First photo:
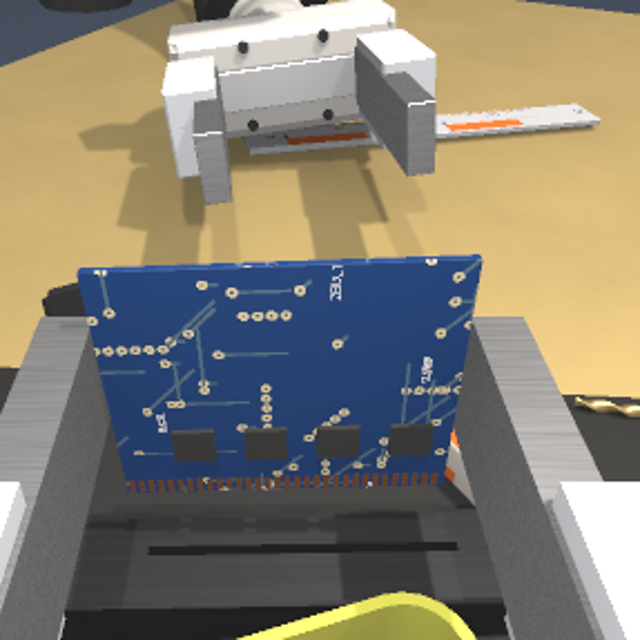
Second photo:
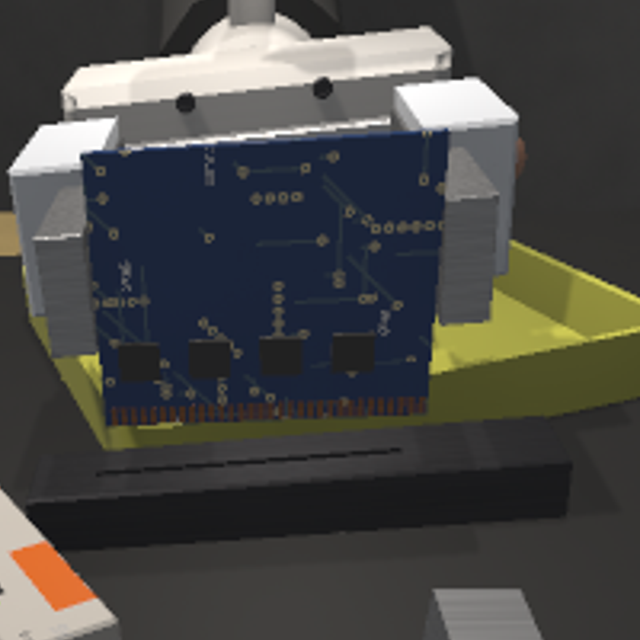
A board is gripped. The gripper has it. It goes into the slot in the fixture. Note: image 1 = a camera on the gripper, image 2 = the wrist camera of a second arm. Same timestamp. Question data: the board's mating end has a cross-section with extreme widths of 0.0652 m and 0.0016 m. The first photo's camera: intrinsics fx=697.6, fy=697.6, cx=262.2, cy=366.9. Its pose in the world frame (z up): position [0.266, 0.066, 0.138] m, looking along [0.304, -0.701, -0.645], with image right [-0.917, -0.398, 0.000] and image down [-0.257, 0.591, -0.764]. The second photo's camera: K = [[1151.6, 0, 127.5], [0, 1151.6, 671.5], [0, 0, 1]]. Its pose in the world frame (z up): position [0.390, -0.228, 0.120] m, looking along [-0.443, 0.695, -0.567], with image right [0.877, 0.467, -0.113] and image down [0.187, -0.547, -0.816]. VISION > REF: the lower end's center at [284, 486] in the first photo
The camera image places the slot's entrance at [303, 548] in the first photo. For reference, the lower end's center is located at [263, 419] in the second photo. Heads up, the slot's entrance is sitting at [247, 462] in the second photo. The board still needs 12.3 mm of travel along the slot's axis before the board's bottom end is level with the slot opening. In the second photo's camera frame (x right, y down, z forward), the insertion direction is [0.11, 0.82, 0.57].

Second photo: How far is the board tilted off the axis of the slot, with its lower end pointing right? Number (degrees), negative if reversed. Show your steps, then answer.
Lower end at [263, 419]
50 mm back along its center line: [262, 160]
If it were straight, that would be at [251, 159]
The difference has a component of 10.9 px right
At about 5.61 px/mm, that's 10.9 / 5.61 = 1.9 mm
Its upper end leans asin(1.9 / 50) = 2° that way, so its lower end points left
=> -2
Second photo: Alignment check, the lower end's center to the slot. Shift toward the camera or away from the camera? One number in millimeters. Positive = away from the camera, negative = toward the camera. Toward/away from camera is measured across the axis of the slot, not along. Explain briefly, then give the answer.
The second photo: lower end at [263, 419], slot at [247, 462]
The first photo: lower end at [284, 486], slot at [303, 548]
Let g be the gap along the axis, d the offset away from the second photo's camera, and s the offset to the right in the second photo
s ≈ 4.0 mm
In the second photo it looks 8.4 mm out along the axis: 0.91 g + 0.42 d = 8.4
In the first photo it looks 12.2 mm out along the axis: 0.58 g - 0.81 d - 0.09 s = 12.2
Solving: g = 12.3 mm, d = -6.7 mm
=> 6.7
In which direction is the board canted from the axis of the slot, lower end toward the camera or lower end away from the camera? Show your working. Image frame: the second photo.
If it were straight, the board would be seen about 67° from end-on
It's seen about 65° from end-on
Its upper end leans 67 - 65 = 2° toward the camera, so its lower end points away from the camera
=> away
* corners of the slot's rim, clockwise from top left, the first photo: [151, 546], [454, 541], [456, 550], [149, 555]
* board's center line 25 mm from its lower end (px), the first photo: [282, 395]
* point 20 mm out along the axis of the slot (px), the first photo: [307, 487]
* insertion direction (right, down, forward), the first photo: [0.00, 0.76, 0.64]
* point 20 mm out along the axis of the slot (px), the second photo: [241, 373]
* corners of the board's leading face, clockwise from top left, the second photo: [112, 423], [419, 411], [420, 415], [111, 426]
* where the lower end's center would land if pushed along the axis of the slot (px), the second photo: [266, 474]
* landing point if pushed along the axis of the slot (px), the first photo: [283, 523]
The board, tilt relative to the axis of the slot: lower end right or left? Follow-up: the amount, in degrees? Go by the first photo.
2 degrees right
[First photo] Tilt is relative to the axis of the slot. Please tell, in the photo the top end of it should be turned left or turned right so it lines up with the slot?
right
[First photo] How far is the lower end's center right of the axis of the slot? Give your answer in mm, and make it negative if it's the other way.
-4.5
